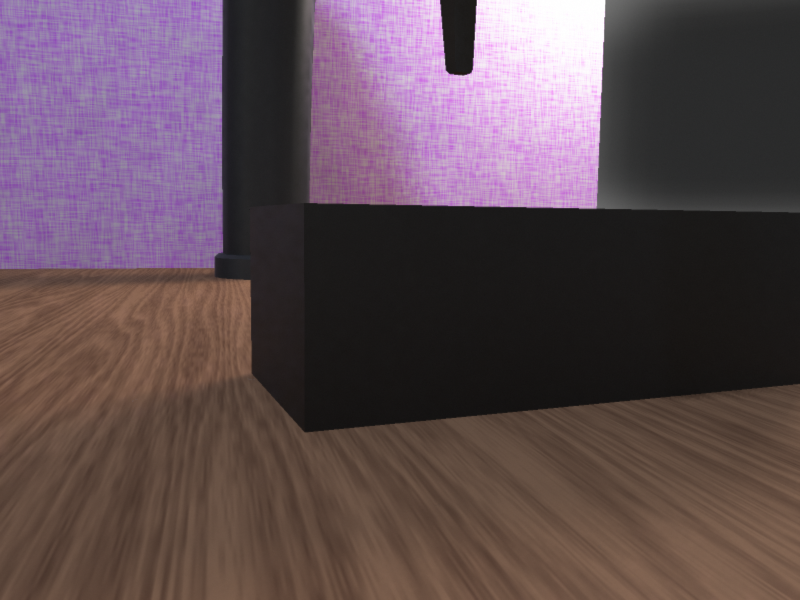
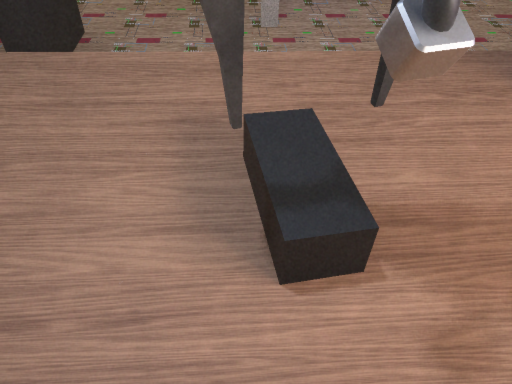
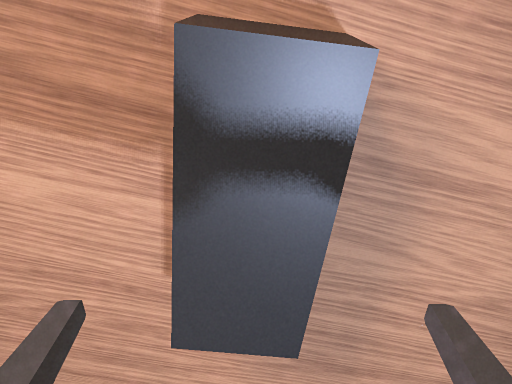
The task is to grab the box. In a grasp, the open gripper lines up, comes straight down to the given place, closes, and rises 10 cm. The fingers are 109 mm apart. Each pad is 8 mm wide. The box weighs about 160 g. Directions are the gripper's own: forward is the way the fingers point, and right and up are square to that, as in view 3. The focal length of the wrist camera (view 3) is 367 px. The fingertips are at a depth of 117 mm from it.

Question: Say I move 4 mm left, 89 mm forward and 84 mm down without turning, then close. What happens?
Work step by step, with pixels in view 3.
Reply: Open fingertips: (163, 297) and (333, 298)
Their height above the table: 18 mm
Way in: clear.
The fingers overlap it by 37 mm from their tips.
Width at the pads: 71 mm
Once gripped, the pads press on it head-on.
Weight: about 160 g
Center of mass: (252, 202), 79 mm horizontally from the middle of where it's gripped
The pads can hold that.
Answer: It's held firmly, and lifts cleanly.

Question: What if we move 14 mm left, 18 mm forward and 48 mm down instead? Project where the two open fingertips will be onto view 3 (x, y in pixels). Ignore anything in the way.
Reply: (92, 356) and (350, 359)

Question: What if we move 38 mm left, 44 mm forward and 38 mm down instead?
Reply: (58, 295) and (289, 298)

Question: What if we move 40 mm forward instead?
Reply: (124, 234) and (387, 237)
